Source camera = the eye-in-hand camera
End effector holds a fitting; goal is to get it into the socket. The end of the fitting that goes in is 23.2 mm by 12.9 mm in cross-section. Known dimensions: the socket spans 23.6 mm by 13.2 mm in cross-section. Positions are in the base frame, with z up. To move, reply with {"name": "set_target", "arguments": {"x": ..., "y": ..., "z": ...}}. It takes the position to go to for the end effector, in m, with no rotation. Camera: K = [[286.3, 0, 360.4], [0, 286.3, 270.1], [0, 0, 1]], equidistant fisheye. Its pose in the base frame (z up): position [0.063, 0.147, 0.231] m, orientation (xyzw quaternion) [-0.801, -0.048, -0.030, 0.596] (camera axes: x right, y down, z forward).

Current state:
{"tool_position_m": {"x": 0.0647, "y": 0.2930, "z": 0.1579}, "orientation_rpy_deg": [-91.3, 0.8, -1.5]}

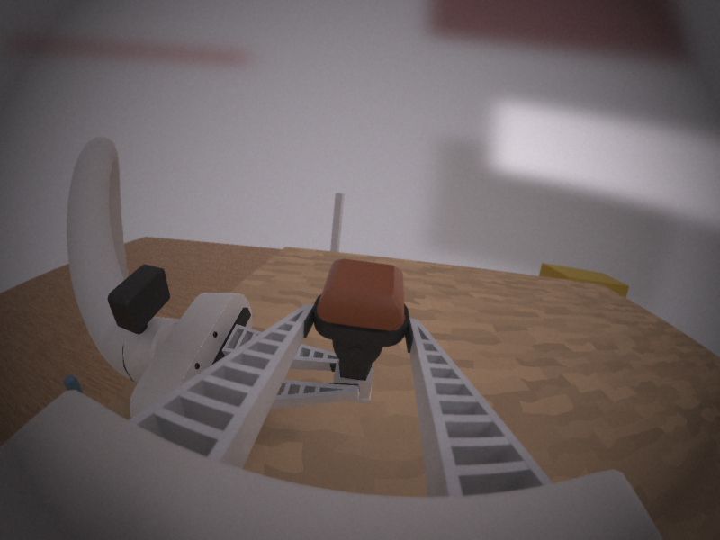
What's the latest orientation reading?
[-91.3, 0.8, -1.5]
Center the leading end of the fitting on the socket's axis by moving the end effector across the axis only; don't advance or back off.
{"name": "set_target", "arguments": {"x": 0.0646, "y": 0.2930, "z": 0.1579}}
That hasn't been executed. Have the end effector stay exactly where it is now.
{"name": "set_target", "arguments": {"x": 0.0647, "y": 0.2930, "z": 0.1579}}
